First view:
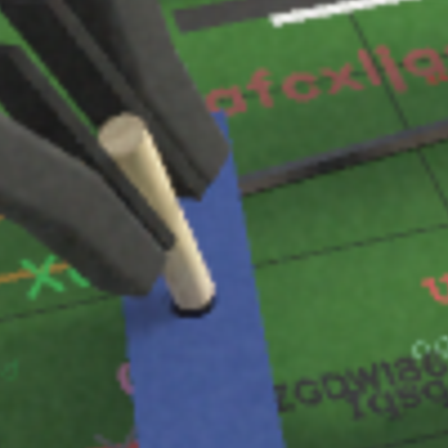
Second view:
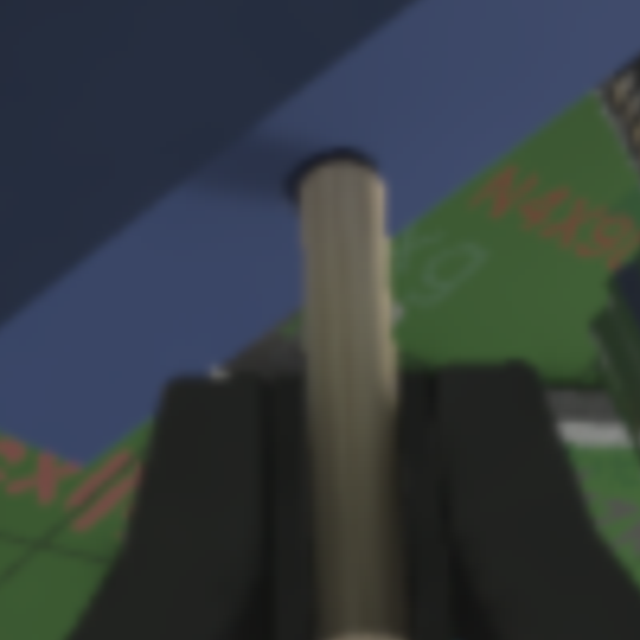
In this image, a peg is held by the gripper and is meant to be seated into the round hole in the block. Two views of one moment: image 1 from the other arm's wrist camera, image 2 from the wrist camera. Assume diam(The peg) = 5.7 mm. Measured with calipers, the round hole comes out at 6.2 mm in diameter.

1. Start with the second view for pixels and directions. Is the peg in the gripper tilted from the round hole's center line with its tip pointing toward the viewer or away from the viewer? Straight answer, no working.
Away

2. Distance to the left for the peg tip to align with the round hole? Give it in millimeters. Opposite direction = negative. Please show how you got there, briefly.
Tip at (341, 191), round hole at (328, 184)
Gap along the axis ≈ 0.9 mm
Pushed straight in, it lands at (337, 181)
Its miss has a component of 9.7 px to the right
Scale that way ≈ 14.48 px/mm
Offset = 9.7 / 14.48 = 0.7 mm
Answer: 0.7

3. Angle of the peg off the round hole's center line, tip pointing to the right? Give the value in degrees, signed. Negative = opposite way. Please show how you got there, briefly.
Tip at (341, 191)
30 mm back along its center line: (359, 556)
If it were straight, that would be at (491, 547)
The difference has a component of 124.2 px to the left
At about 16.3 px/mm, that's 124.2 / 16.3 = 7.6 mm
Its rear end leans asin(7.6 / 30) = 15° that way, so its tip points to the right
Answer: 15
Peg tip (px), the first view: (193, 291)
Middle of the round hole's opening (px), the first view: (190, 299)
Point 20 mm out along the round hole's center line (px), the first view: (184, 193)
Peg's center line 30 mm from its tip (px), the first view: (138, 169)
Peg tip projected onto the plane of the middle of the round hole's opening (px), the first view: (193, 295)

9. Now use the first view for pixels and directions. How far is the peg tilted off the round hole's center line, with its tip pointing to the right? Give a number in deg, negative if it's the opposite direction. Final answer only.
11

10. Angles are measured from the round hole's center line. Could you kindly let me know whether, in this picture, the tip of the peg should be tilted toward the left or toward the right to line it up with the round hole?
The tip should be tilted toward the left.

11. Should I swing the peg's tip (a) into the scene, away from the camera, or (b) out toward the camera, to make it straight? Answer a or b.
b

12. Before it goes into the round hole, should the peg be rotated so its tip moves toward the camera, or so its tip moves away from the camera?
It should be rotated so its tip moves toward the camera.
